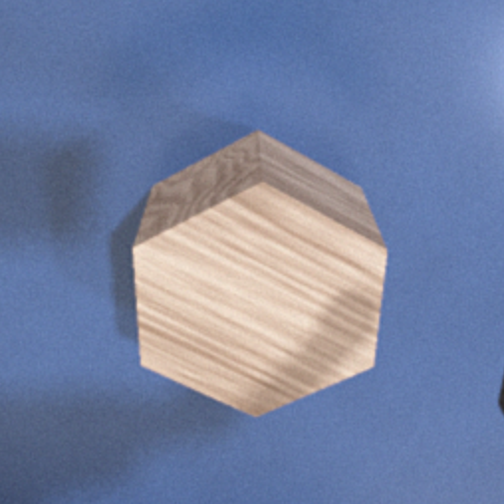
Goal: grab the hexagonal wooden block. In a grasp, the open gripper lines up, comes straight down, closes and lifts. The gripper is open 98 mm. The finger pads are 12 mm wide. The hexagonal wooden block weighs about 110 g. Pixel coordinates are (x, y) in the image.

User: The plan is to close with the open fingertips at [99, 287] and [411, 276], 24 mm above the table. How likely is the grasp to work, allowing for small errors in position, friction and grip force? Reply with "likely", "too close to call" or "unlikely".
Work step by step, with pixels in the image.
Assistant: Way in: clear.
The fingers overlap it by 17 mm from their tips.
Width at the pads: 70 mm
Once gripped, the pads press on it head-on.
Weight: about 110 g
Center of mass: [257, 271], 2 mm horizontally from the middle of where it's gripped
The pads can hold that.
Answer: likely
